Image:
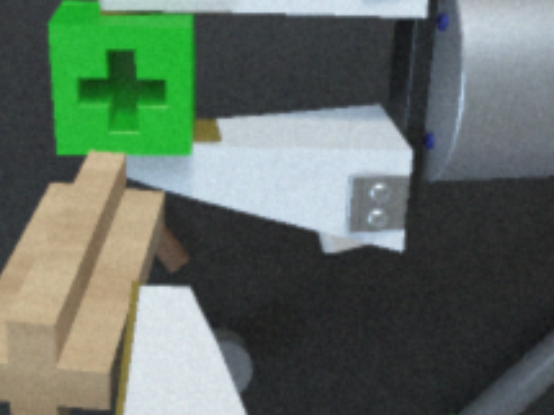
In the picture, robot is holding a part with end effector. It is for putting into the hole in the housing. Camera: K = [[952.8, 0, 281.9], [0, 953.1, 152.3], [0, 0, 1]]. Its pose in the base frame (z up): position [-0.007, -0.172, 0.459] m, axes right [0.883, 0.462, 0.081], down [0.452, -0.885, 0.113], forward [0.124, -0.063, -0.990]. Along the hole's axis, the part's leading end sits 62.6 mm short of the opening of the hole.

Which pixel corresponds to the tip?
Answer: (107, 202)
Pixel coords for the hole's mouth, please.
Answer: (122, 92)
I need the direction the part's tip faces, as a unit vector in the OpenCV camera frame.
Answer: [0.04, -0.44, 0.90]
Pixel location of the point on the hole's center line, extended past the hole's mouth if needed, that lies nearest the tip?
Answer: (87, 207)
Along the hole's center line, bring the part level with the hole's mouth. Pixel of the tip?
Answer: (138, 88)
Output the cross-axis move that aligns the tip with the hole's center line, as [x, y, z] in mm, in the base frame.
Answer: [-3.2, -2.7, -0.5]
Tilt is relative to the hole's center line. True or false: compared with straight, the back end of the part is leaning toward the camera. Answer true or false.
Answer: false
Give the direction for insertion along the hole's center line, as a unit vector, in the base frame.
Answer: [-0.11, 0.29, -0.95]
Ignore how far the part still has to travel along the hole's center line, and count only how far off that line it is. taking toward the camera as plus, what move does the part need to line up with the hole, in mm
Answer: -2.2 mm
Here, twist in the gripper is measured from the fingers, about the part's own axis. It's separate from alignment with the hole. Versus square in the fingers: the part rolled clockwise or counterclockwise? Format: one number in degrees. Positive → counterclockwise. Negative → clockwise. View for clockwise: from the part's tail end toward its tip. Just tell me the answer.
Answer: 0
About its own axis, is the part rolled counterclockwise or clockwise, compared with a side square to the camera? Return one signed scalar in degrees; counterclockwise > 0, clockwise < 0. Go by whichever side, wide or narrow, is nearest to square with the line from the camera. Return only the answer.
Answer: +19
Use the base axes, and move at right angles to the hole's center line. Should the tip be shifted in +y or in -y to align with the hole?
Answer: -y
